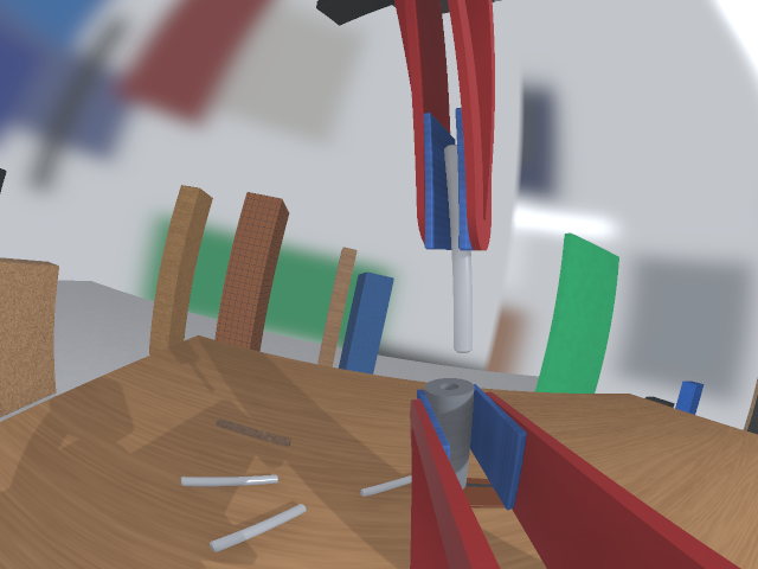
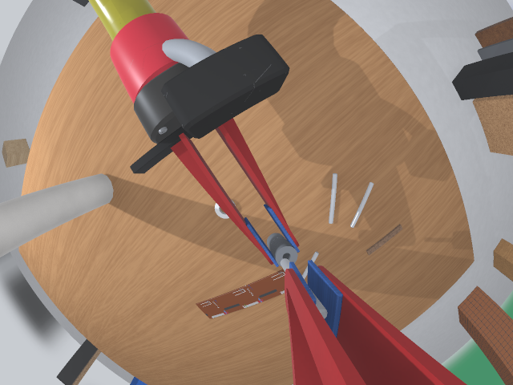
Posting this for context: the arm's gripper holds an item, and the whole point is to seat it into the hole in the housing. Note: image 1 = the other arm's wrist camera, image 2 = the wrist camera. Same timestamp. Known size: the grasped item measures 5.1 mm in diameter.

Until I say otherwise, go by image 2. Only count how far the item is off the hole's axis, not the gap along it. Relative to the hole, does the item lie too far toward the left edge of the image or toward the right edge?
It lies too far toward the left edge.
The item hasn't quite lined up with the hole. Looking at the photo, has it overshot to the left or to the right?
It has overshot to the left.
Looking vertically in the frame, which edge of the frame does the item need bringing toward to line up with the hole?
The bottom edge
